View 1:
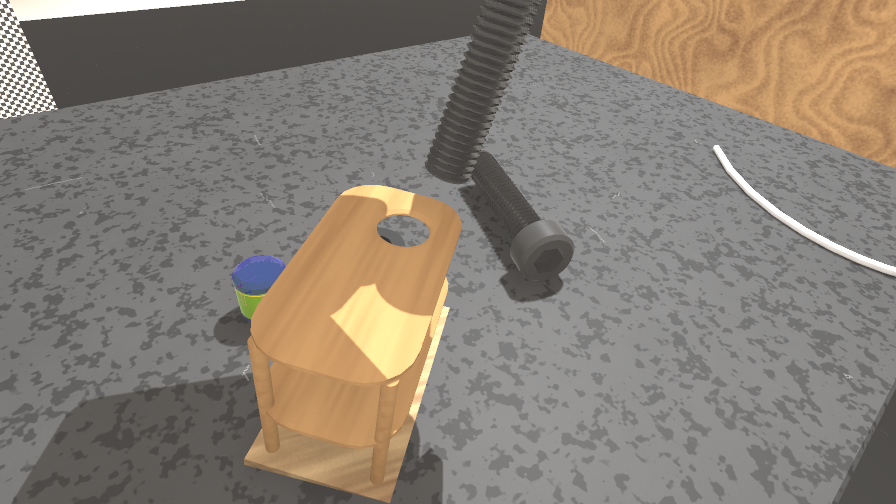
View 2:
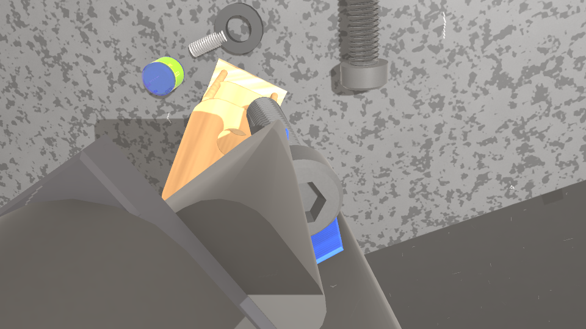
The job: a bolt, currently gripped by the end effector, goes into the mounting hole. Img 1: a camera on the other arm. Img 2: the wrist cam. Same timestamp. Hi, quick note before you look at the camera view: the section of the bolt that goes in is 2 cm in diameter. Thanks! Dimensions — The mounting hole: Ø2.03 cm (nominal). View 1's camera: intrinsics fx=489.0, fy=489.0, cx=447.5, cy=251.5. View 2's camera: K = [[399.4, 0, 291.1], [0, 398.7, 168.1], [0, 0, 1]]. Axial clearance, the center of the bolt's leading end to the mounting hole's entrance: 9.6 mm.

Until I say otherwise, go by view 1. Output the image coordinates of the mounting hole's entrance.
(403, 227)
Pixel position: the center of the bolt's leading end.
(446, 172)
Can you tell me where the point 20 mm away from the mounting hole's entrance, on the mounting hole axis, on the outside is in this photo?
(409, 183)
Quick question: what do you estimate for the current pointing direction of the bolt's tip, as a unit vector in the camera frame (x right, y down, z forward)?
[-0.33, 0.78, 0.53]
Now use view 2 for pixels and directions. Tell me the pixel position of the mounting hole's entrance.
(233, 143)
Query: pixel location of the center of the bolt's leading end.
(263, 113)
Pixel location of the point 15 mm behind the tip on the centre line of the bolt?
(267, 121)
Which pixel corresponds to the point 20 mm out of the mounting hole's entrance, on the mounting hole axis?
(227, 159)
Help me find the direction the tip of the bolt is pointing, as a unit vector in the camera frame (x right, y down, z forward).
[-0.18, -0.42, 0.89]
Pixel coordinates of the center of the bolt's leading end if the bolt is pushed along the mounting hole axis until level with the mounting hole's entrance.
(265, 107)
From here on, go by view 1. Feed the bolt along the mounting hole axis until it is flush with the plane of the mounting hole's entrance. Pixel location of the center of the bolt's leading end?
(443, 192)
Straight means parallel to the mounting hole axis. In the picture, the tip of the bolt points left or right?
left
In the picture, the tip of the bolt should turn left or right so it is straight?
right
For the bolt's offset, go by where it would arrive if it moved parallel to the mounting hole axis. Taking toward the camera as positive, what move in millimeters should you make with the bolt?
28.5 mm
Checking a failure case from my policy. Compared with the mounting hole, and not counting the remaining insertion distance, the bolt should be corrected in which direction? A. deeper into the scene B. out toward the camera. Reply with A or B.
B
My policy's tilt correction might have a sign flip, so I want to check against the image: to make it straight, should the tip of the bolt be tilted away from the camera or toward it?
The tip should be tilted away from the camera.
